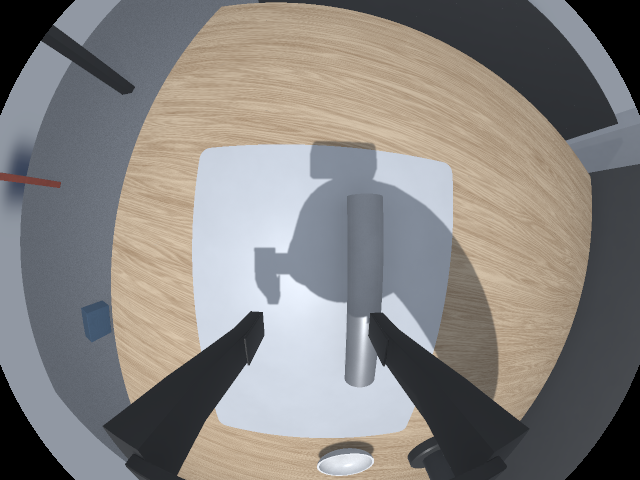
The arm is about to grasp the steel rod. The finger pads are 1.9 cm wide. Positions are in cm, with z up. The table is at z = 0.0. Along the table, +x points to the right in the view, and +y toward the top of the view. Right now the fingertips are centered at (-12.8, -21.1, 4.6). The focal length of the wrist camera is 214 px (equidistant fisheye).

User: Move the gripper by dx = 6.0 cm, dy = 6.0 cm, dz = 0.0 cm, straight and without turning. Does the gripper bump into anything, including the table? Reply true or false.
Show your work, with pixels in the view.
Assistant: Path of the gripper's tip: (316, 325) to (402, 242)
Height above the table: 4.6 cm to 4.6 cm
Nothing is in the way.
Answer: false
